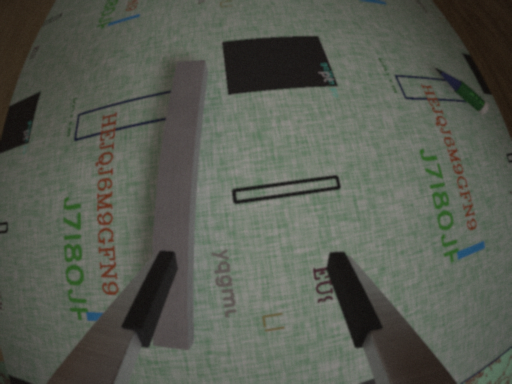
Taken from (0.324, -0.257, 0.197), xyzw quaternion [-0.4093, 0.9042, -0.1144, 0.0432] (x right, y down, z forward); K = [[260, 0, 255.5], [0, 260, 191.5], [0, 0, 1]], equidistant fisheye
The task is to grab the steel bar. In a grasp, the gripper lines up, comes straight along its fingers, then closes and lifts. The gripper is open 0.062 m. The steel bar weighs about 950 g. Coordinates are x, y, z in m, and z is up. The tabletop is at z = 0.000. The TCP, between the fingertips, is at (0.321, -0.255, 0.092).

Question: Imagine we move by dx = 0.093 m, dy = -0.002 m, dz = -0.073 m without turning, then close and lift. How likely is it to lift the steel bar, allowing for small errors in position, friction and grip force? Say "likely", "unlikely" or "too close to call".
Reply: too close to call

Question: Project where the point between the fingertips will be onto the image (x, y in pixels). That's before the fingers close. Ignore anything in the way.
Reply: (172, 161)

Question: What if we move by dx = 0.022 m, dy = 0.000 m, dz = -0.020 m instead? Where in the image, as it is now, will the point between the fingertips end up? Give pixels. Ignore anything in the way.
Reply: (221, 226)

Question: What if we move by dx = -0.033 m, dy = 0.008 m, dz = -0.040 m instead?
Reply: (281, 313)
